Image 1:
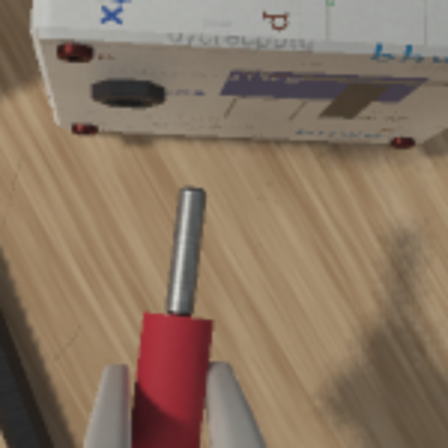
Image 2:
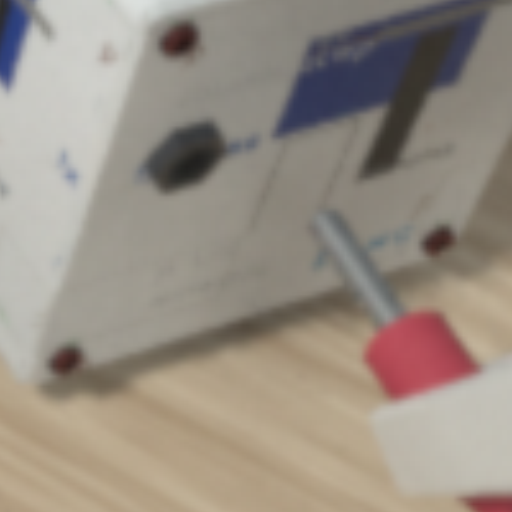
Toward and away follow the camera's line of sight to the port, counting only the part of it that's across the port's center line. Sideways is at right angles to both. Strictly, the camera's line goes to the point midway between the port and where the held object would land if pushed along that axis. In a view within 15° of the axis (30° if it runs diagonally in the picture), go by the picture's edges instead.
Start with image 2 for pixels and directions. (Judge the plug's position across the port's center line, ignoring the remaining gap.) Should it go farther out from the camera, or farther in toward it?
Farther in toward the camera, 5.9 mm.
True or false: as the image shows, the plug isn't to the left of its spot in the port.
True
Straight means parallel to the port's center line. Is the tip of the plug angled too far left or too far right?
Too far right
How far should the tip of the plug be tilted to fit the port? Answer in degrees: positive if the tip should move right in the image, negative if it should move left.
-3°
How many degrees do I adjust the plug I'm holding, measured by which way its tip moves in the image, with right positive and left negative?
-3°
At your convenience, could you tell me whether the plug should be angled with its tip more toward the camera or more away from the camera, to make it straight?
Toward
